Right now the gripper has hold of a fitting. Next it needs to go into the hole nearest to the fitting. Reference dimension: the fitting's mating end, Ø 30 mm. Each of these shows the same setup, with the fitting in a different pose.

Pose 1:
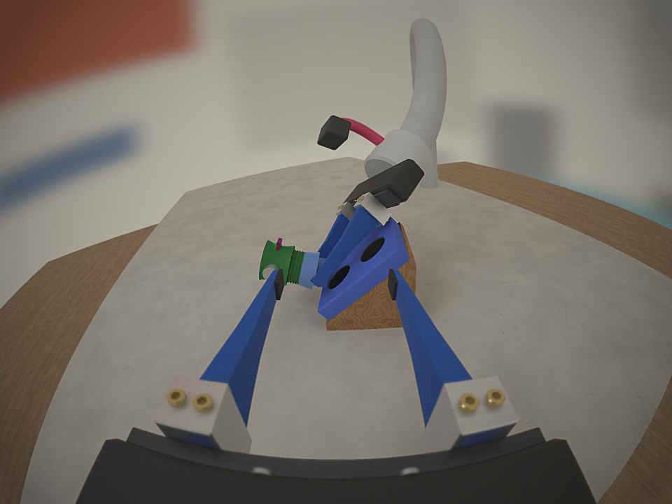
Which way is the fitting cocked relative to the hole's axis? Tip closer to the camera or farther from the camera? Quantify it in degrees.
closer, 11°
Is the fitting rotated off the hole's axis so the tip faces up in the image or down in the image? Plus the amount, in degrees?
up, 29°
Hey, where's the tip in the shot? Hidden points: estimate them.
(328, 274)

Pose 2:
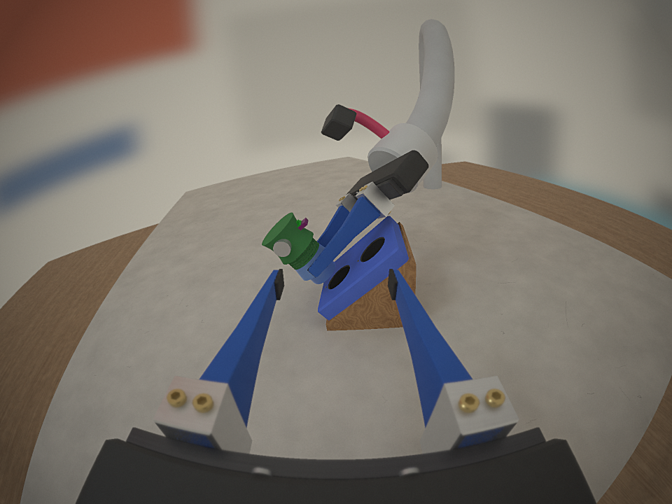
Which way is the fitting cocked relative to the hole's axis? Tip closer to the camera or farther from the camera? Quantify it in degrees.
farther, 8°
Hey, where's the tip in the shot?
(325, 273)

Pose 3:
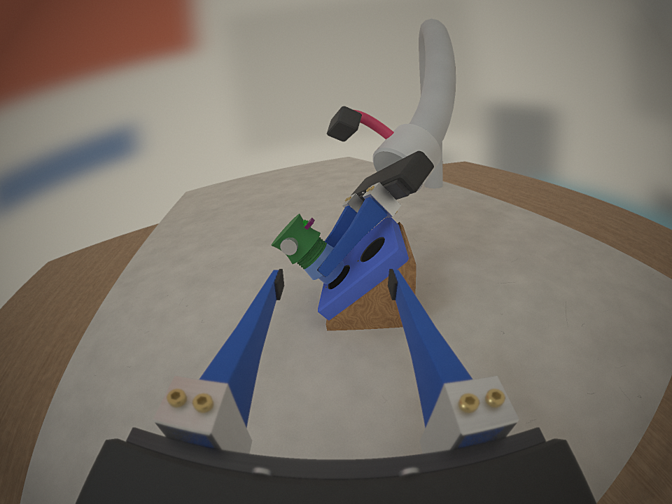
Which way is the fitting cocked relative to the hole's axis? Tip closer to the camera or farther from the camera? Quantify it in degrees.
0°
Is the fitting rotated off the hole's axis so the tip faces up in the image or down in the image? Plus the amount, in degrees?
0°
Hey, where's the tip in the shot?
(334, 273)

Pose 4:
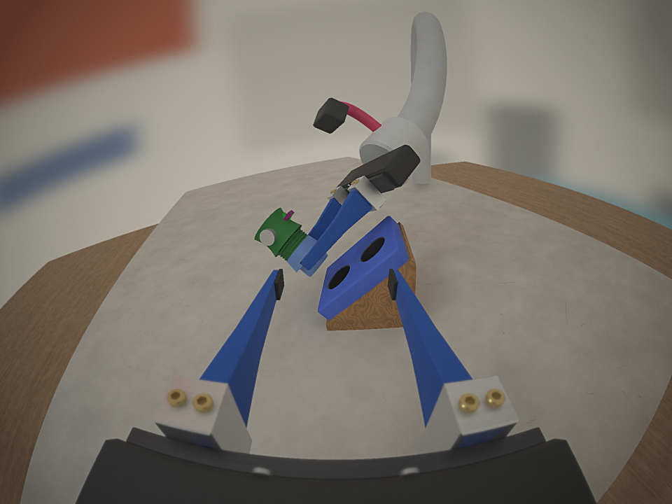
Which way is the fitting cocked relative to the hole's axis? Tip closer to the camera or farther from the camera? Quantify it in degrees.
closer, 12°
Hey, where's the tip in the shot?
(319, 266)
